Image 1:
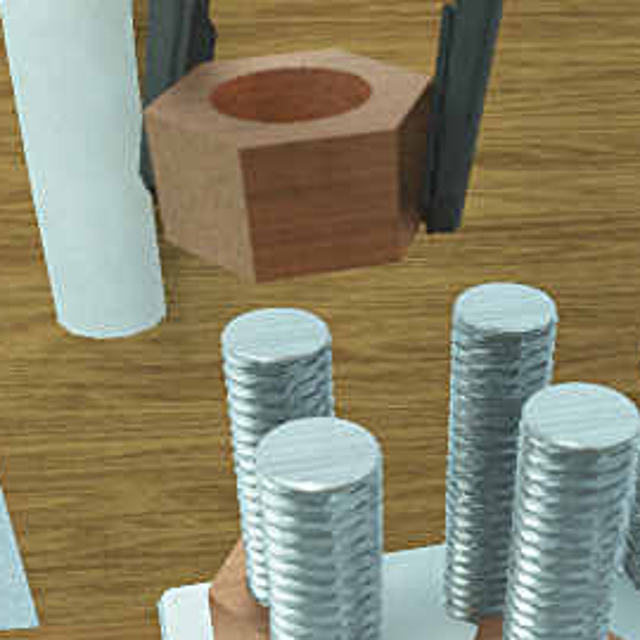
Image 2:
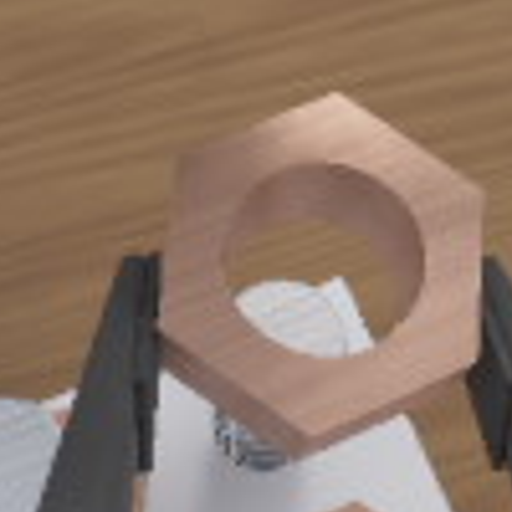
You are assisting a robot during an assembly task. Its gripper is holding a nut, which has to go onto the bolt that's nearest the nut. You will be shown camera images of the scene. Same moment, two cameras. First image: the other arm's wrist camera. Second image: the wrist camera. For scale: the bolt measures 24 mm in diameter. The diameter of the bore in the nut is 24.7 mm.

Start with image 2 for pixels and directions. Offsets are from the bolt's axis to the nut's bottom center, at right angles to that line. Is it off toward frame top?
No
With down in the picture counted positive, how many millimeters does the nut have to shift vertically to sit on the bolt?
-4.1 mm
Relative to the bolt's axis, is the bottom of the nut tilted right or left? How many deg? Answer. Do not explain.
2° left
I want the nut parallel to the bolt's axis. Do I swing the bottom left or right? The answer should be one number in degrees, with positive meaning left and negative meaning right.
-2
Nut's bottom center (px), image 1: (303, 222)
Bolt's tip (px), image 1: (317, 449)
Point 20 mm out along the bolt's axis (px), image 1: (312, 352)
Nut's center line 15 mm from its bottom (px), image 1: (294, 129)
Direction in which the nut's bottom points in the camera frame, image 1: [0.02, 0.76, 0.65]
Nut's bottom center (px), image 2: (307, 304)
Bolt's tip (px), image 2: (281, 343)
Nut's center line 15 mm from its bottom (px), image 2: (320, 270)
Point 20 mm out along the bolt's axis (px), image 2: (288, 314)
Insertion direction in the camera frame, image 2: [-0.01, 0.25, 0.97]
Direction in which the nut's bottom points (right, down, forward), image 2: [-0.04, 0.27, 0.96]
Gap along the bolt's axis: 41.5 mm
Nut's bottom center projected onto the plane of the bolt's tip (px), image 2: (289, 366)
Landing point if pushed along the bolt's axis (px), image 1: (315, 436)
